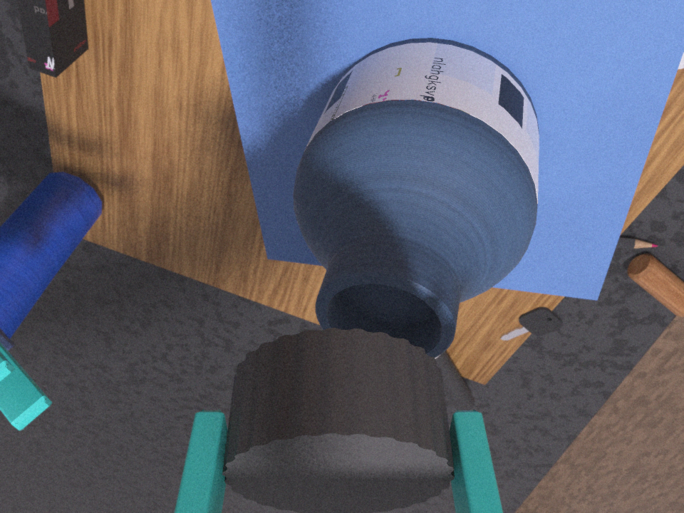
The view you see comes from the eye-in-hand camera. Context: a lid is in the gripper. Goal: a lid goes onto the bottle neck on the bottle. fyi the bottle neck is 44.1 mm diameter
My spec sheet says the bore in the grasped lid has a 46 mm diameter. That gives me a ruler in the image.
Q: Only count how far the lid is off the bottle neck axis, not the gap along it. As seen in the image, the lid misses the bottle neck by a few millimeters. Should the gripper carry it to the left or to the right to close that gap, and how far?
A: To the right, 7.5 mm
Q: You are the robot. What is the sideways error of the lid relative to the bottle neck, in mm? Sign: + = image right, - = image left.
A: -7.5 mm
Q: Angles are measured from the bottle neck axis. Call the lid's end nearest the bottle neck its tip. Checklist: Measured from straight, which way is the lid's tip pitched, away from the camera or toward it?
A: The tip is pitched 3.3° toward the camera.
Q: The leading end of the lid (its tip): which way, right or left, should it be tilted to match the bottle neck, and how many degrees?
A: Right, 14.1°
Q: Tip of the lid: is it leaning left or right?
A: Left.
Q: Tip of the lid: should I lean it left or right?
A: Right.
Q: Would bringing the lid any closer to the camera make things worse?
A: Yes
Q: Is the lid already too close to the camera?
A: Yes
